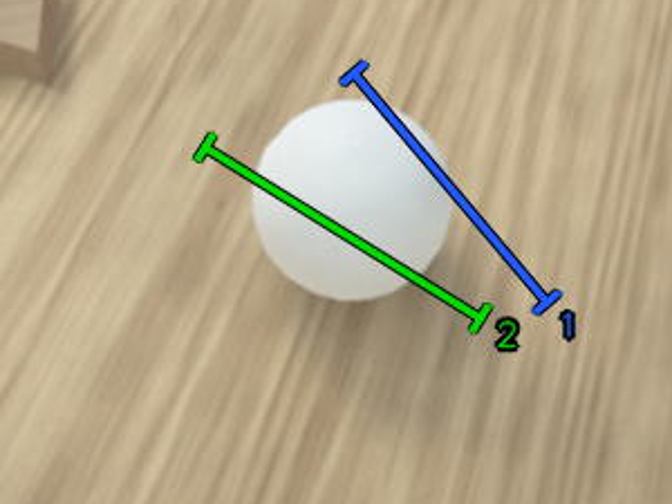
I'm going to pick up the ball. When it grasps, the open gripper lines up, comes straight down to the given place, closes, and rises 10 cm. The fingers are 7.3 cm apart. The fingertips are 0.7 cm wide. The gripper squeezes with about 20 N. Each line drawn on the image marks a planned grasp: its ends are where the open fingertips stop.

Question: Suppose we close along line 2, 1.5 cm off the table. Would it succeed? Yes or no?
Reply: Yes
